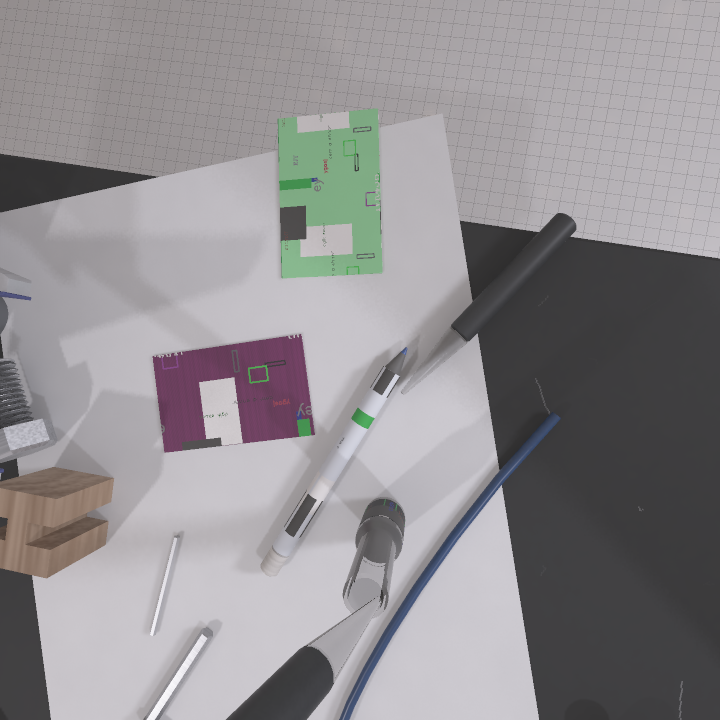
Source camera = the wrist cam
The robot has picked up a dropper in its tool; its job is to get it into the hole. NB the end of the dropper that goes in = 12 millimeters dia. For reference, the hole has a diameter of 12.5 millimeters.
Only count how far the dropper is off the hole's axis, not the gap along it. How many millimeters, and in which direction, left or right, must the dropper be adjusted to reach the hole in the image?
4.6 mm, left
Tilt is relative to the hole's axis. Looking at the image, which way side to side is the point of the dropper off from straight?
Right
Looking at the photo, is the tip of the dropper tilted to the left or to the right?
To the right.
